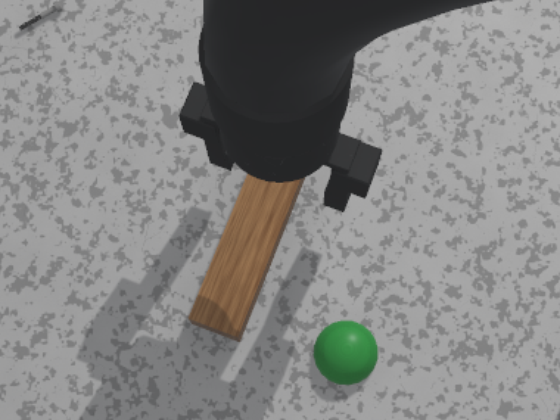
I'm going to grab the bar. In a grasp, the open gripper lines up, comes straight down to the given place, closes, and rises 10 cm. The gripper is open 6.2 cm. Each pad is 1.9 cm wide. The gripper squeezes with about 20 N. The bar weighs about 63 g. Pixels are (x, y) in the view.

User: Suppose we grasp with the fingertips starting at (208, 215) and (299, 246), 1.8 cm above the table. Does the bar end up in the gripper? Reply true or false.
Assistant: true
